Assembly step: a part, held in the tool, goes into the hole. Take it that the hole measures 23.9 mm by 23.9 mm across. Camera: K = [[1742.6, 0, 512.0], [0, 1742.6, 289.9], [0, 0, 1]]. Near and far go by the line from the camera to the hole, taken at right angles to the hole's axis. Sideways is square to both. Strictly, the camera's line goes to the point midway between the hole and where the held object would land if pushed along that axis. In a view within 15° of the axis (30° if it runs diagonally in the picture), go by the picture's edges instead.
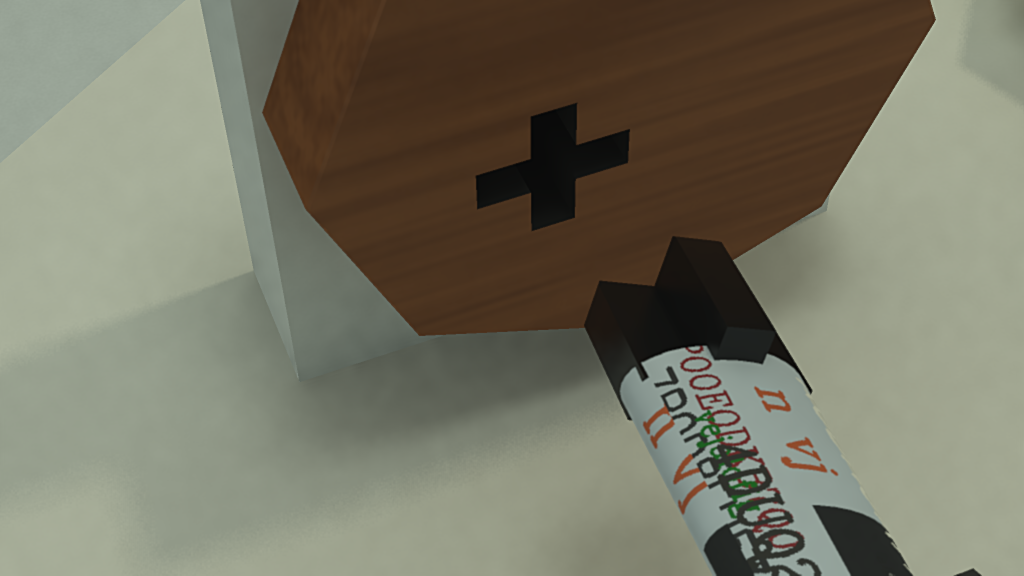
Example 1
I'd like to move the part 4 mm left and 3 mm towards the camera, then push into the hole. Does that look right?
No. Tilt the part's back end 16° away from the camera, pivoting on its tip. Twist it 21° counterclockwise, as seen from its back end. Then make that move, and guide it straight in.
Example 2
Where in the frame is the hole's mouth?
(553, 169)
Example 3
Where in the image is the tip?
(668, 307)
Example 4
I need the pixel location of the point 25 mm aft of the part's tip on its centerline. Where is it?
(730, 421)
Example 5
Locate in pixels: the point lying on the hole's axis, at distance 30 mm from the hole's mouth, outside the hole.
(640, 318)
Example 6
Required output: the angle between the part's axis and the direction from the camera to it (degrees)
40°
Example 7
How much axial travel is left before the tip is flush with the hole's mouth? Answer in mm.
29 mm
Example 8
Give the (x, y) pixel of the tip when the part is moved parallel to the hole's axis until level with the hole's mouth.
(583, 166)
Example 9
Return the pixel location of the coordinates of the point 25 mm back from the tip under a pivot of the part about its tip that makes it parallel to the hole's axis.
(752, 448)
